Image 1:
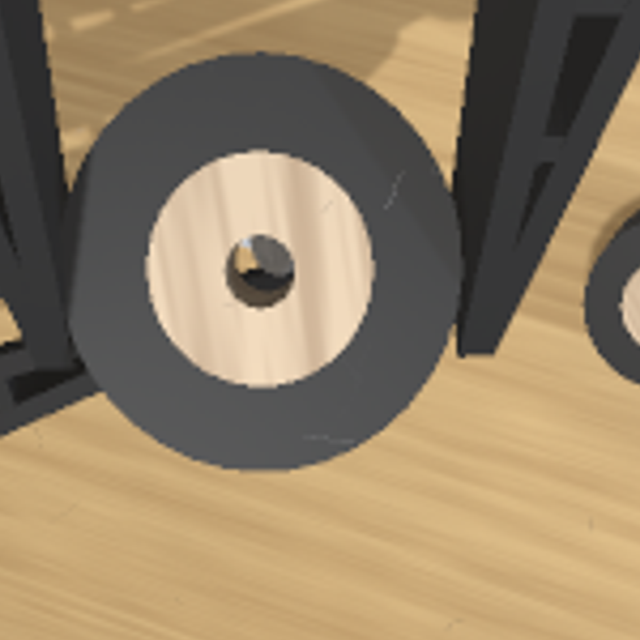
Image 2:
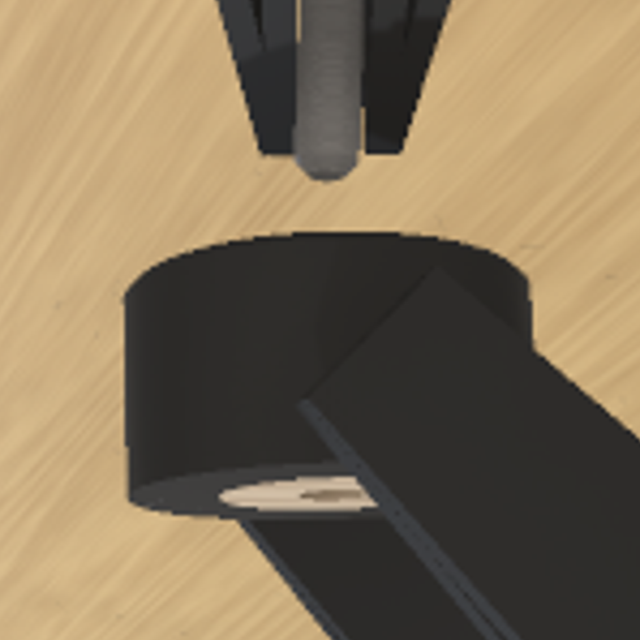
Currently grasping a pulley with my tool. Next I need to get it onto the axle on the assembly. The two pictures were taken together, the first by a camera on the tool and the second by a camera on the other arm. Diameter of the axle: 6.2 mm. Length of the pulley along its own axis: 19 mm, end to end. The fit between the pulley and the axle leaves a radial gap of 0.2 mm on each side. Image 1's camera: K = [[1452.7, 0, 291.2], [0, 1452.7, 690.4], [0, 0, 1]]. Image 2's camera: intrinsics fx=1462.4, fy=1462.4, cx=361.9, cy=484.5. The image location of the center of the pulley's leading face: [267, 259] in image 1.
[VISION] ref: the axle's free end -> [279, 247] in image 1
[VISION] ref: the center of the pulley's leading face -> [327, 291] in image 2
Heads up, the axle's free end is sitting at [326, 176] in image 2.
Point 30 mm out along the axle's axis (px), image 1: [292, 279]
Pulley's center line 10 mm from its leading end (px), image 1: [263, 265]
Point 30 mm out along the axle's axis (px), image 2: [317, 492]
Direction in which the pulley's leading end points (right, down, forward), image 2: [-0.04, -0.99, 0.14]
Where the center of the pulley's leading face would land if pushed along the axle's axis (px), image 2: [331, 170]
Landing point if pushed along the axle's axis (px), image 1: [264, 248]

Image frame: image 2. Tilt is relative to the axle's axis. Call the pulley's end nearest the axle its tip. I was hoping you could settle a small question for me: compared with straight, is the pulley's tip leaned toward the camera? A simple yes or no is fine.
No

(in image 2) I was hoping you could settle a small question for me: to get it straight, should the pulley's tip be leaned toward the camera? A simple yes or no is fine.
Yes

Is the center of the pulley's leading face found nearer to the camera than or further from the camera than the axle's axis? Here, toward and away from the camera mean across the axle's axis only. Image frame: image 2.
Nearer
